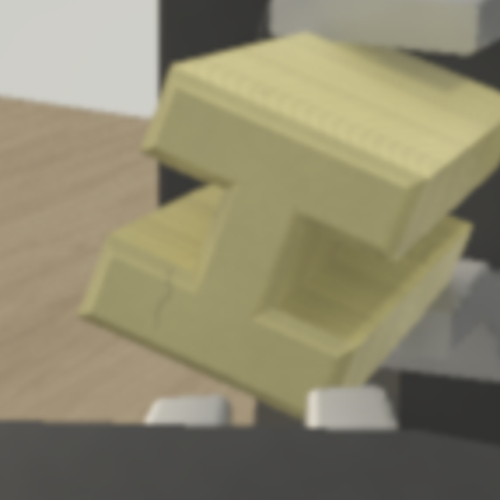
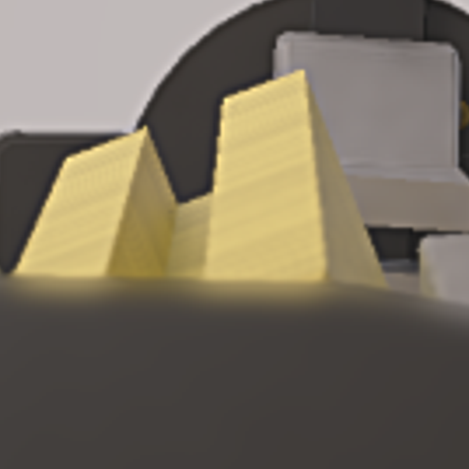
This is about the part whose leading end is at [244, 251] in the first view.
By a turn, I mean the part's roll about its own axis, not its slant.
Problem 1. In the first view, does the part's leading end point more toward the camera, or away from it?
toward
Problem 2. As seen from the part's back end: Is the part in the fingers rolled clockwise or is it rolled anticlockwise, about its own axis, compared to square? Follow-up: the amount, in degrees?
18° anticlockwise
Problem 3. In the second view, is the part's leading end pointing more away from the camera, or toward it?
away
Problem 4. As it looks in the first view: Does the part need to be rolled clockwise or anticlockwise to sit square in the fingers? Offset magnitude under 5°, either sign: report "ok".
anticlockwise
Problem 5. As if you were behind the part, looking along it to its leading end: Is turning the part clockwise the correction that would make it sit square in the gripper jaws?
yes
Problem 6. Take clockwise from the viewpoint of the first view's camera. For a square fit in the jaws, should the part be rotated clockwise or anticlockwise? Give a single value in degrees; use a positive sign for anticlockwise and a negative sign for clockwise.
18
